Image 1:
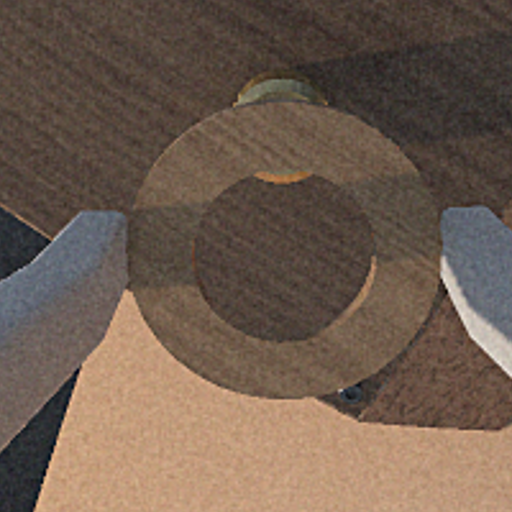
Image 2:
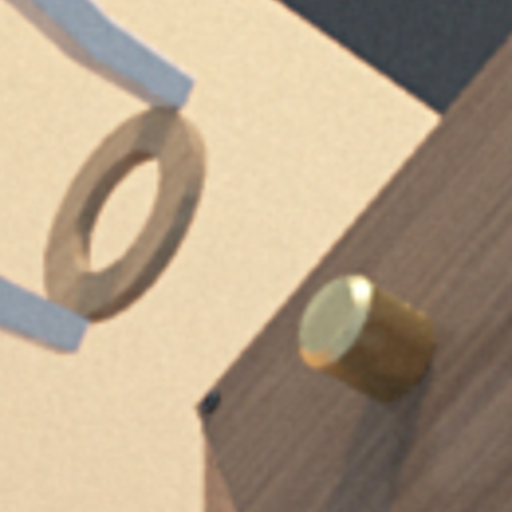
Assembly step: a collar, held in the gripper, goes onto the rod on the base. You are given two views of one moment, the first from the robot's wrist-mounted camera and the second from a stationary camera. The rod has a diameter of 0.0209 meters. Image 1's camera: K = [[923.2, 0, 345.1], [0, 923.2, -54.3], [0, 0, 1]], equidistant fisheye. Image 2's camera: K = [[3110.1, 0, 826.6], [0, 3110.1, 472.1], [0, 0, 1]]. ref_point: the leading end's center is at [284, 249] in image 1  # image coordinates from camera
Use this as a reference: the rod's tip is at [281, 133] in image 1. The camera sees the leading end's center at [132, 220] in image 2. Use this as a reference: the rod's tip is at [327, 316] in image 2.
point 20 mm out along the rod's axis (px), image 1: [281, 152]
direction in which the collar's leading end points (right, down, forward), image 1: [-0.08, 0.03, 1.00]
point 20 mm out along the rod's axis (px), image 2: [252, 273]
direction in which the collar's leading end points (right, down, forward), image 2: [0.65, 0.39, 0.65]
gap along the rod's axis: 43.7 mm
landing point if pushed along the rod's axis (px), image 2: [299, 314]
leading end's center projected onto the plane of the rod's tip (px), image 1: [283, 184]
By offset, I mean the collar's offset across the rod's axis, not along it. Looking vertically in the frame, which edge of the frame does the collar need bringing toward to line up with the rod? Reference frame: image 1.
The top edge
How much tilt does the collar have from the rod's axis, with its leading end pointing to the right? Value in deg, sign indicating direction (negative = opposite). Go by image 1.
-1
